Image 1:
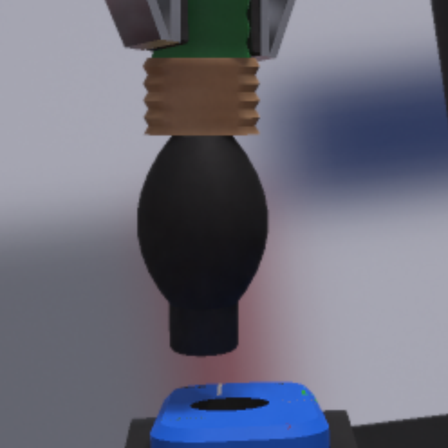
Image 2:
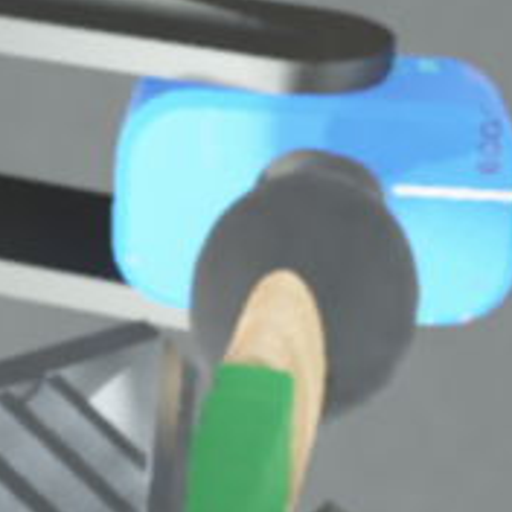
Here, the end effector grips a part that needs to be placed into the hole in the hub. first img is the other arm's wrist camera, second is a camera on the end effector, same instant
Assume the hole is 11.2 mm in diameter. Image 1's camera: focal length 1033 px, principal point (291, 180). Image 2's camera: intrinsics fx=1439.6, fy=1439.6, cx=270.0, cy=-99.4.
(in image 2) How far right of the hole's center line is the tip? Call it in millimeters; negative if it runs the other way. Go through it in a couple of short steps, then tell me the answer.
Tip at (335, 201), hole at (307, 200)
Gap along the axis ≈ 7.8 mm
Pushed straight in, it lands at (332, 168)
Its miss has a component of 26.5 px right
Scale that way ≈ 10.27 px/mm
Offset = 26.5 / 10.27 = 2.6 mm
Final answer: 2.6

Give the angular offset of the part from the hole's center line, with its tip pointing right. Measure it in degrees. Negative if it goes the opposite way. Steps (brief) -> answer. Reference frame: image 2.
Tip at (335, 201)
30 mm back along its center line: (279, 371)
If it were straight, that would be at (350, 370)
The difference has a component of 71.6 px left
At about 13.96 px/mm, that's 71.6 / 13.96 = 5.1 mm
Its tail end leans asin(5.1 / 30) = 10° that way, so its tip points right
Final answer: 10

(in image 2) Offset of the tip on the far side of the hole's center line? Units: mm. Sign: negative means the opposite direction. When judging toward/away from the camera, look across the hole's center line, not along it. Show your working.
Image 2: tip at (335, 201), hole at (307, 200)
Image 1: tip at (204, 347), hole at (229, 404)
Let g be the gap along the axis, d the offset away from image 2's camera, and s the offset to the right in image 2
s ≈ 2.6 mm
In image 2 it looks 0.1 mm out along the axis: 0.4 g + 0.92 d - 0.02 s = 0.1
In image 1 it looks 8.1 mm out along the axis: 0.99 g + 0.02 d + 0.16 s = 8.1
Solving: g = 7.8 mm, d = -3.2 mm
Final answer: -3.2
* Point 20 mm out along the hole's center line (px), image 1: (225, 261)
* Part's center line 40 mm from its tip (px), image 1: (201, 64)
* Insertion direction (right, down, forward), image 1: [0.03, 1.00, -0.05]
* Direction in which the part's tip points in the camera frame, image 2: [0.18, -0.21, 0.96]
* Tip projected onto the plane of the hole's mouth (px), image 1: (205, 402)

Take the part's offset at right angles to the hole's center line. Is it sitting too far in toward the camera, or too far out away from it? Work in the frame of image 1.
Too far out away from it

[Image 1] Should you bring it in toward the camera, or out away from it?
In toward the camera
